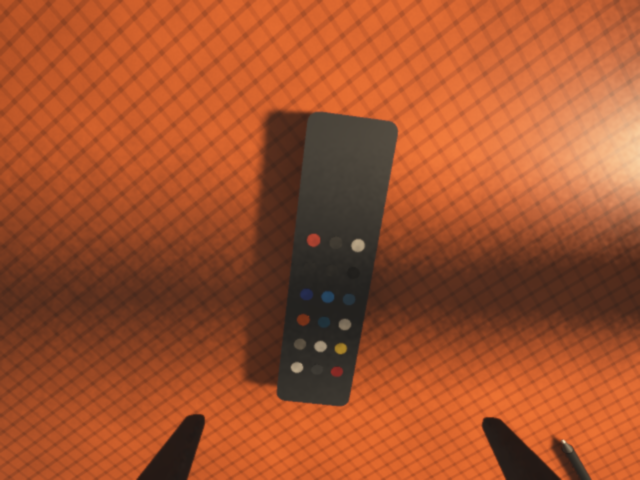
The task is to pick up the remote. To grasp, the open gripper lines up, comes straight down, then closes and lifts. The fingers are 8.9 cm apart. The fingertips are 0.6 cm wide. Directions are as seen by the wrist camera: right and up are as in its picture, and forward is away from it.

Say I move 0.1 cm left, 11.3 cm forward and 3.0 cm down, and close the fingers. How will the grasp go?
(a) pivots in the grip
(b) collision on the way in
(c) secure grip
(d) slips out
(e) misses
c

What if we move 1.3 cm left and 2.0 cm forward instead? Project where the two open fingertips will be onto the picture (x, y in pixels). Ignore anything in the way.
(187, 393) and (424, 396)
